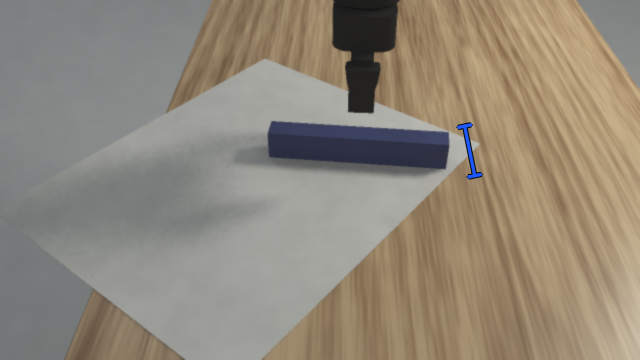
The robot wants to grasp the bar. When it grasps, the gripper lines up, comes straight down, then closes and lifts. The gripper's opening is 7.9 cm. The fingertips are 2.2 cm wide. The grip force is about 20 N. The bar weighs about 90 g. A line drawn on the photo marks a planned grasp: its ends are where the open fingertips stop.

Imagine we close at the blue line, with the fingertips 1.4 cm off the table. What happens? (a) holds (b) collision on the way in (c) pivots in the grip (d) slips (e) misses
e
